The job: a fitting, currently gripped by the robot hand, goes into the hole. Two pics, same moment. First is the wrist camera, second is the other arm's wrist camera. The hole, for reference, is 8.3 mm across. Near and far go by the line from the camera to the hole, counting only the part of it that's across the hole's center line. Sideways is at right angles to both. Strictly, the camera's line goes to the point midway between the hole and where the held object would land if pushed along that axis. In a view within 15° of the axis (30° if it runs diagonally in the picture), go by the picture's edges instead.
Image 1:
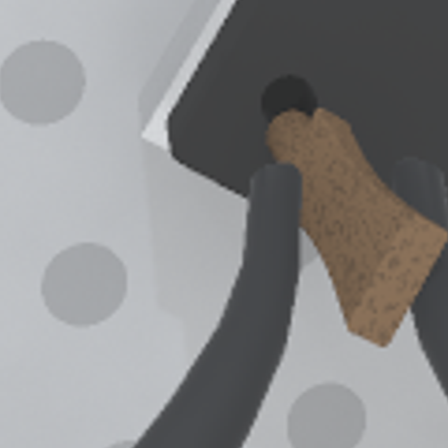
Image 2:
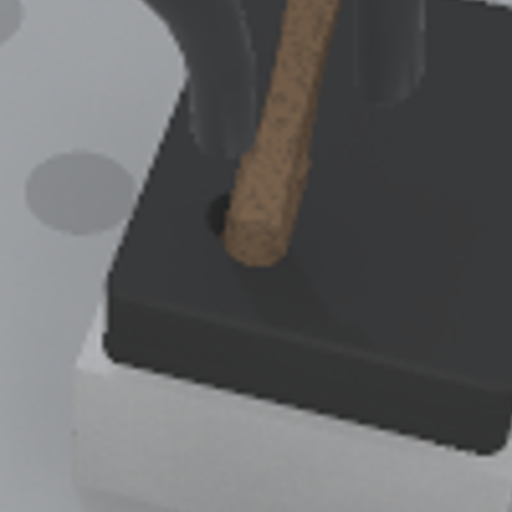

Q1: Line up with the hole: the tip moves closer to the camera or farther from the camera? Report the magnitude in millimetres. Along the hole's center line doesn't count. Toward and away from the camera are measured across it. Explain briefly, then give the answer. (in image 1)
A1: Image 1: tip at (290, 134), hole at (288, 103)
Image 2: tip at (254, 243), hole at (242, 217)
Let g be the gap along the axis, d the offset away from image 1's camera, and s the offset to the right in image 1
s ≈ -1.9 mm
In image 1 it looks 3.9 mm out along the axis: 0.32 g + 0.95 d + 0.02 s = 3.9
In image 2 it looks -2.6 mm out along the axis: 0.69 g - 0.49 d + 0.53 s = -2.6
Solving: g = 0.5 mm, d = 4.0 mm
Answer: closer, 4.0 mm
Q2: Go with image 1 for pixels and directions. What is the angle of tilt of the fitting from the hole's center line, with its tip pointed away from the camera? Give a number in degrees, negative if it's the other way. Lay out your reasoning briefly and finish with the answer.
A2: Tip at (290, 134)
30 mm back along its center line: (353, 220)
If it were straight, that would be at (331, 215)
The difference has a component of 16.2 px farther from the camera
At about 8.09 px/mm, that's 16.2 / 8.09 = 2.0 mm
Its tail end leans asin(2.0 / 30) = 4° that way, so its tip points closer to the camera
Answer: -4
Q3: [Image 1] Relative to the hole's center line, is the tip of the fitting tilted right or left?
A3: left
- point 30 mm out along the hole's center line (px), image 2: (264, 11)
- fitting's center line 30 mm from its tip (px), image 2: (306, 40)
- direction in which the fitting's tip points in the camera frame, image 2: [-0.11, 0.49, 0.86]
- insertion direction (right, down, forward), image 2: [-0.01, 0.50, 0.87]
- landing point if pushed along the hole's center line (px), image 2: (254, 246)
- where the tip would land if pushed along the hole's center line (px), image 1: (290, 133)
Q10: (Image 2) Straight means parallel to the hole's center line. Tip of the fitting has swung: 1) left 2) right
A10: 1
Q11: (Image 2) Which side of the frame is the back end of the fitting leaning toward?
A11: Right
